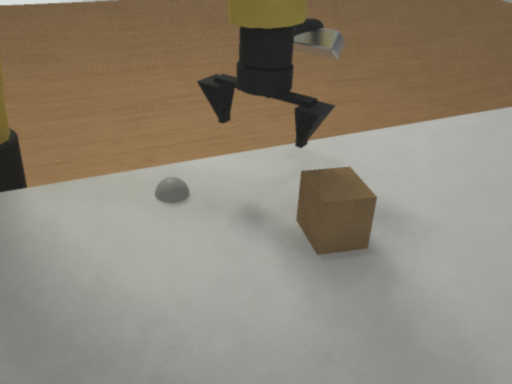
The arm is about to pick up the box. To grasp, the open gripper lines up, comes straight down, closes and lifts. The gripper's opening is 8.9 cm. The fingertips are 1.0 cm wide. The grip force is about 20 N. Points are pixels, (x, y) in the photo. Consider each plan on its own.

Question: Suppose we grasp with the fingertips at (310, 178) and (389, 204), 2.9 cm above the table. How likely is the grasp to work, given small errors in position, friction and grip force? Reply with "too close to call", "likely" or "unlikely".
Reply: unlikely

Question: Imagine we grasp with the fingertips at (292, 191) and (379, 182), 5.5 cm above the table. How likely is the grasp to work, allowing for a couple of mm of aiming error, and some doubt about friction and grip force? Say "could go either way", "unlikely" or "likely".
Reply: likely

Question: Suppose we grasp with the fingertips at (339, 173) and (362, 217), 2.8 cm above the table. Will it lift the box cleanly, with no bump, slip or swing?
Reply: No.
